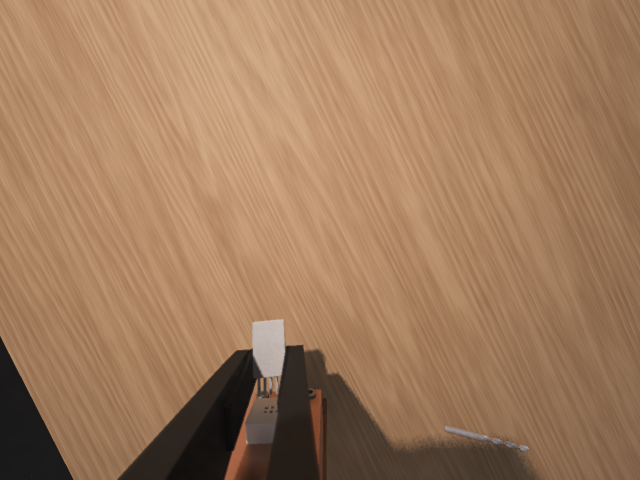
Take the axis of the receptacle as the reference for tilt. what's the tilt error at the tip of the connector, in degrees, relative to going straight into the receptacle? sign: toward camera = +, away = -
+15.2°
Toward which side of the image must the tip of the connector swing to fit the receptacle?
Right
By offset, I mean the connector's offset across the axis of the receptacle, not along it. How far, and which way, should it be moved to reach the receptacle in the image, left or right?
2.2 mm right
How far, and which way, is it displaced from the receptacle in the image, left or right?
2.2 mm left
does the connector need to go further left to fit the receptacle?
no
